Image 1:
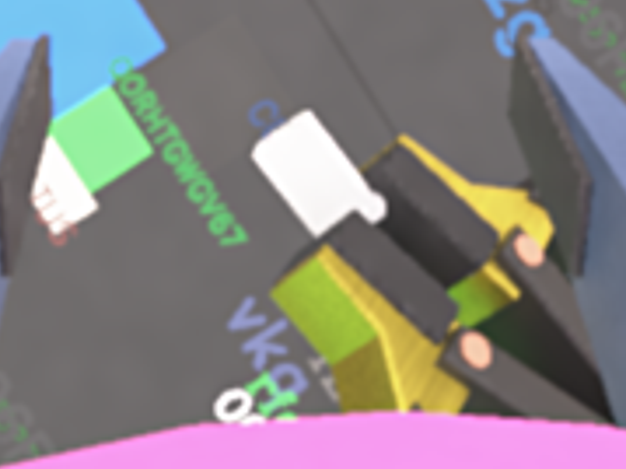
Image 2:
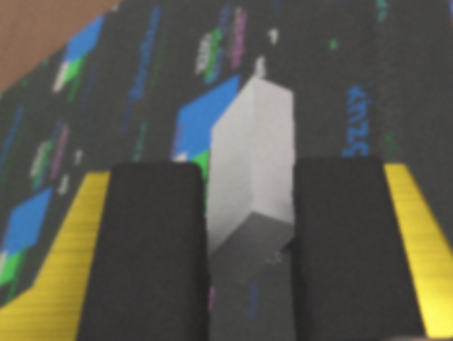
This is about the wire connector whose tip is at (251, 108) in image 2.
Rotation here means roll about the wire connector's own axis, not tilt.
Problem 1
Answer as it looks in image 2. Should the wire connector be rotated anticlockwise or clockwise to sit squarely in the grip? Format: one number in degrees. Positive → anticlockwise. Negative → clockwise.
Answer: +30
